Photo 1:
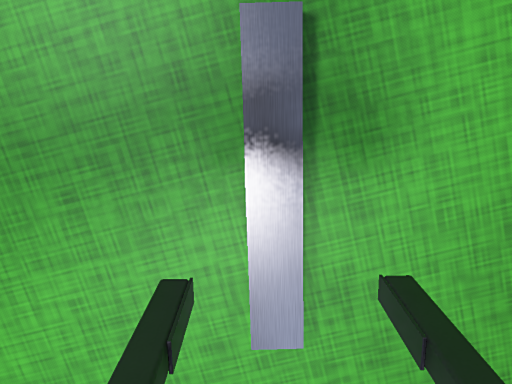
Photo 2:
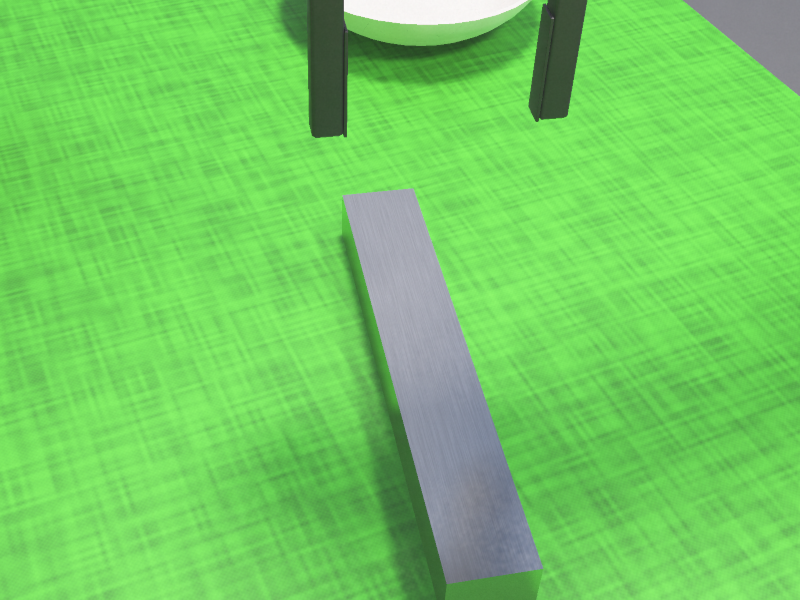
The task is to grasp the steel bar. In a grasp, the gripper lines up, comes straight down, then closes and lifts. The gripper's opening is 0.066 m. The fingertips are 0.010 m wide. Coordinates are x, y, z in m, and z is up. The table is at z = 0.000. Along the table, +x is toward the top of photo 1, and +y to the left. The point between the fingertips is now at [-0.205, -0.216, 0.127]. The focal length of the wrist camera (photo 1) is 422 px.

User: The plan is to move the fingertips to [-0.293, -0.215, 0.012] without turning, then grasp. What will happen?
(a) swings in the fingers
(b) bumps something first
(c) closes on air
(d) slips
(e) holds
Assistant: a
